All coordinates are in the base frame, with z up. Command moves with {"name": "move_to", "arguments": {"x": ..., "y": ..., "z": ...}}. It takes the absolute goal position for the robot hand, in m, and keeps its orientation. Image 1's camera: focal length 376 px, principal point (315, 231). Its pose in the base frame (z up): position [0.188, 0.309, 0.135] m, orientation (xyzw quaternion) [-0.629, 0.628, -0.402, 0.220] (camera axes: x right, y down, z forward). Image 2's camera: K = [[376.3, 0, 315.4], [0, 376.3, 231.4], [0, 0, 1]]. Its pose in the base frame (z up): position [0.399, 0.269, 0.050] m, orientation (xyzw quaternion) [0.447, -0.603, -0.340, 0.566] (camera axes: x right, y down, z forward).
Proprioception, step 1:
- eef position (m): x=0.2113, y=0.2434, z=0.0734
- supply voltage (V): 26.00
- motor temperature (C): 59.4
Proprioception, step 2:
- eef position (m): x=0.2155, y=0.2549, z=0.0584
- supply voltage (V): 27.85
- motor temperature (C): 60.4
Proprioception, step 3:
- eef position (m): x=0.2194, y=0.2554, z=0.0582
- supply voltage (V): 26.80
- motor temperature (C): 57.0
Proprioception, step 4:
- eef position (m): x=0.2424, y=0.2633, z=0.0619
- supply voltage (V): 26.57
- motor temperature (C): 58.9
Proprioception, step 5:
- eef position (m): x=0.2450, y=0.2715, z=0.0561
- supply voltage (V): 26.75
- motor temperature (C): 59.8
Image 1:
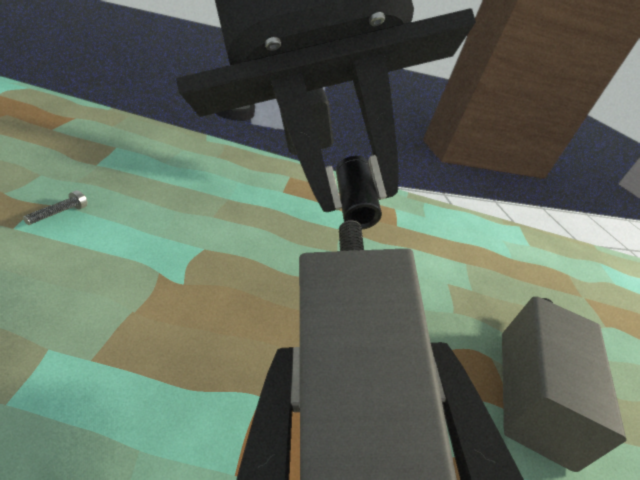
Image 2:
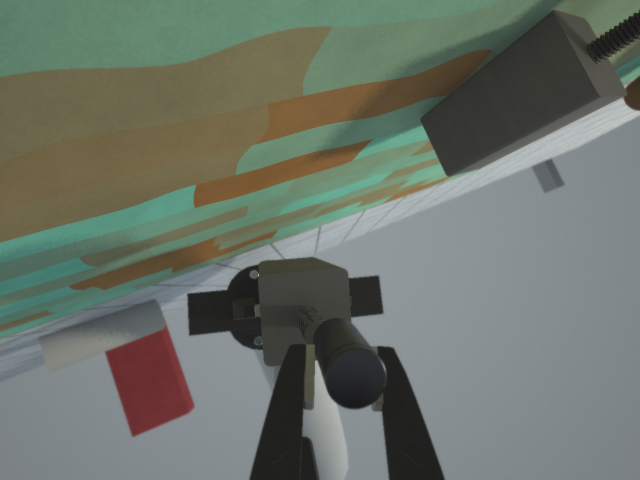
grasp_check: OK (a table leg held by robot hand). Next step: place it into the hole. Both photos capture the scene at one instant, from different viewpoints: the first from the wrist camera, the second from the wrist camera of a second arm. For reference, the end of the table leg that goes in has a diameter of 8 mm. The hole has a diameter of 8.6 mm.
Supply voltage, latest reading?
26.75 V
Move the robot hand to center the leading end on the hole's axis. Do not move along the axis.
{"name": "move_to", "arguments": {"x": 0.2445, "y": 0.2673, "z": 0.0586}}
